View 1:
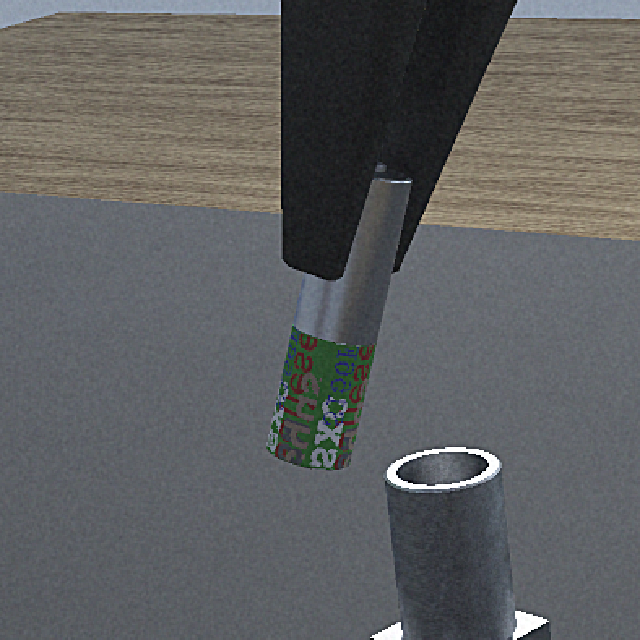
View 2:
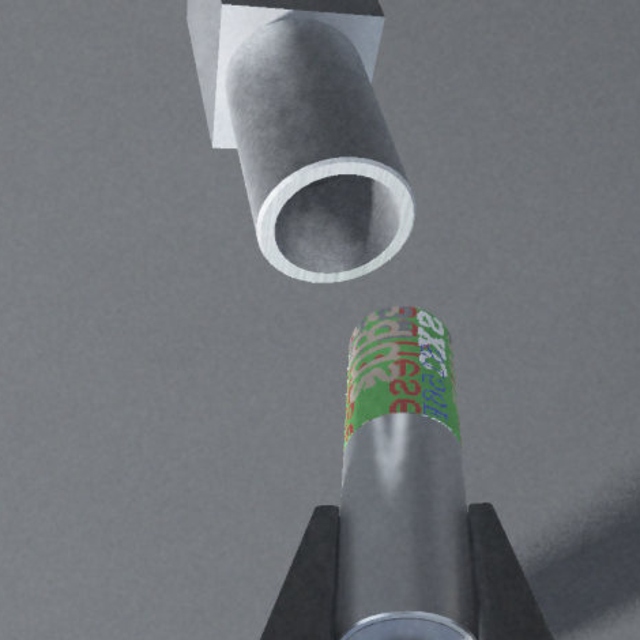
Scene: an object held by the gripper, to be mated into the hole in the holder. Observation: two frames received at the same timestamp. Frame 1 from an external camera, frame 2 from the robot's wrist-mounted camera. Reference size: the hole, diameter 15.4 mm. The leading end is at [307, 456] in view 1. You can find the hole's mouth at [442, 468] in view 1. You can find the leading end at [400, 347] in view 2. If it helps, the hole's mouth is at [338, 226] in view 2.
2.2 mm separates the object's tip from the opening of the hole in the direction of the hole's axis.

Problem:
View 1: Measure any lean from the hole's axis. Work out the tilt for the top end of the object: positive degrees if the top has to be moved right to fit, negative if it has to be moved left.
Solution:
-18°

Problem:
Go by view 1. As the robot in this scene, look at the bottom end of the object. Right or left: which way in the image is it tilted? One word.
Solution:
left

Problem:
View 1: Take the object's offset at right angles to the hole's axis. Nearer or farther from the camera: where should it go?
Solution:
nearer

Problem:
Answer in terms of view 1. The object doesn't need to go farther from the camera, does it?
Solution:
No, it doesn't.

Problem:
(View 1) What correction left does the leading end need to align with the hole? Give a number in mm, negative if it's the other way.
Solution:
-22.0

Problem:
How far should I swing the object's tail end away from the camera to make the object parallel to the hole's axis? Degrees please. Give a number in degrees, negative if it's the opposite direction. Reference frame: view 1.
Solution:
-3

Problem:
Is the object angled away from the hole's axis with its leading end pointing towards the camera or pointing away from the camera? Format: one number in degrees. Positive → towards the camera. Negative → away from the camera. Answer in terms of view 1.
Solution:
3
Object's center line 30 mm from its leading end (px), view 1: [344, 286]
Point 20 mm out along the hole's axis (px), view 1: [430, 353]
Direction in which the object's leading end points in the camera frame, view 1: [-0.21, 0.96, 0.19]
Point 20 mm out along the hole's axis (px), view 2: [376, 351]
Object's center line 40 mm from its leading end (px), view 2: [404, 576]
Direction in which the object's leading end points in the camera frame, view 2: [-0.01, -0.66, 0.75]
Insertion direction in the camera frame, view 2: [-0.24, -0.79, 0.57]
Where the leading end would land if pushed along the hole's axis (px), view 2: [397, 335]
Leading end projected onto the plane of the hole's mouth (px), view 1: [309, 469]
